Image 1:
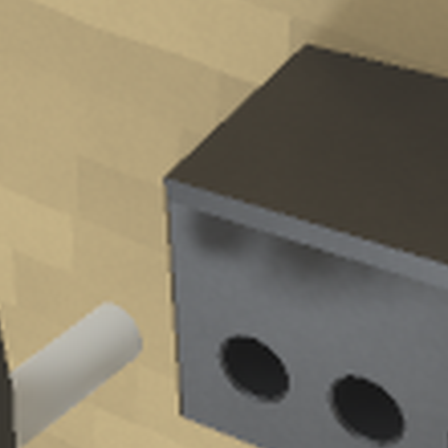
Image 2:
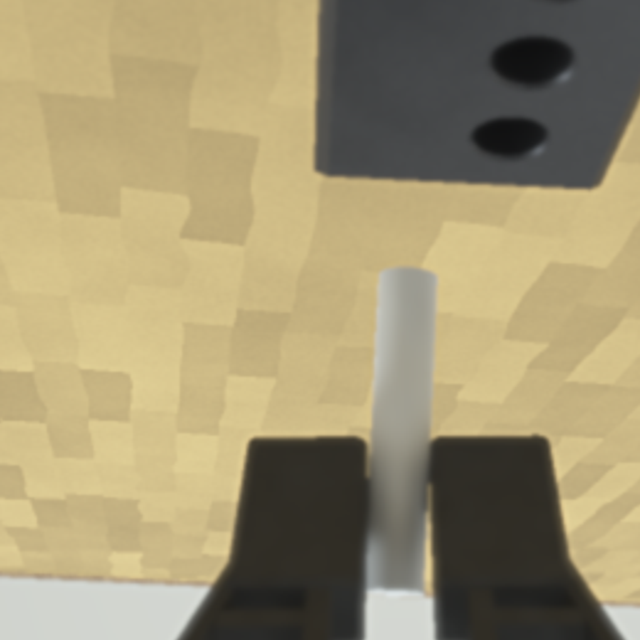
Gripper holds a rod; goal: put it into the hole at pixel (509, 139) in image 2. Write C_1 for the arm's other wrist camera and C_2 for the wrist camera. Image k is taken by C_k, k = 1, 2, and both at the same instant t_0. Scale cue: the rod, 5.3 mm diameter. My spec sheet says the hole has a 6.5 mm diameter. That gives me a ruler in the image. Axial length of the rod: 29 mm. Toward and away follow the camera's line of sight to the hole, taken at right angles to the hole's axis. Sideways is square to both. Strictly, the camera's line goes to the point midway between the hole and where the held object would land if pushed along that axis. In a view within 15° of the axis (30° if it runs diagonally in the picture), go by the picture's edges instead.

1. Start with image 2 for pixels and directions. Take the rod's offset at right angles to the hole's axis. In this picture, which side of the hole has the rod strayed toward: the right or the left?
It has strayed toward the left.

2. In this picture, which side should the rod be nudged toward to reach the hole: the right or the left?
It should be nudged toward the right.

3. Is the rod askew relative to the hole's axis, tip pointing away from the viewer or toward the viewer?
toward

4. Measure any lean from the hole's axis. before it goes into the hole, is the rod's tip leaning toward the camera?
yes

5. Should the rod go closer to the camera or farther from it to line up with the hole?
Closer

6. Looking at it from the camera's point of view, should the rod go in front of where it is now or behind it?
front

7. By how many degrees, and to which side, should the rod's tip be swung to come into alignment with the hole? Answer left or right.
2 degrees, left

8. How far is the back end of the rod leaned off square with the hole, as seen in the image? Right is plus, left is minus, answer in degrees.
-2°
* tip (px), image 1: (118, 331)
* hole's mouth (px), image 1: (253, 369)
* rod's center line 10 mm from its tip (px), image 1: (41, 389)
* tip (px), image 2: (408, 277)
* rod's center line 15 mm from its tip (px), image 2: (400, 440)
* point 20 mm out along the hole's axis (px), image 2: (512, 353)
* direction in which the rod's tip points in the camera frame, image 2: [0.05, -0.99, 0.15]
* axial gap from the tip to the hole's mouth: 9.9 mm
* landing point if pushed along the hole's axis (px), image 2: (409, 179)
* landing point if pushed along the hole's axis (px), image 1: (176, 271)

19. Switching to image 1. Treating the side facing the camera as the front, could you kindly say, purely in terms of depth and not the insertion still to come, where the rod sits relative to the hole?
In front of it

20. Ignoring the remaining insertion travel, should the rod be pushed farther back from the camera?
Yes.

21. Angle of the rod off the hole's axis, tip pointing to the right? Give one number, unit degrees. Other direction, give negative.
7

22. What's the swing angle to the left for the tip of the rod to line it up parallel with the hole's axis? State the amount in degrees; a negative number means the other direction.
7
